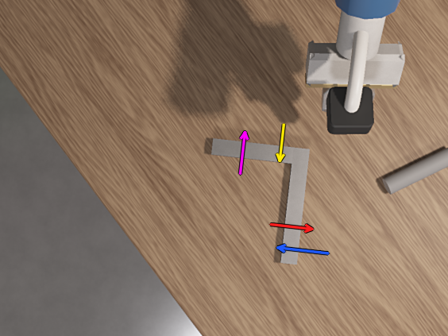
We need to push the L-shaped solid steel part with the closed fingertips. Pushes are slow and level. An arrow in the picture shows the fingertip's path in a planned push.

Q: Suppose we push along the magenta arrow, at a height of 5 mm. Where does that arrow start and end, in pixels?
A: From (240, 173) to (244, 132)

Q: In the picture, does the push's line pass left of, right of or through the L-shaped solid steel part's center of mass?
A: Left of it

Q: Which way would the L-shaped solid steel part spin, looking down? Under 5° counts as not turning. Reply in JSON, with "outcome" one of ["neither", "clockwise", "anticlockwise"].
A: {"outcome": "clockwise"}
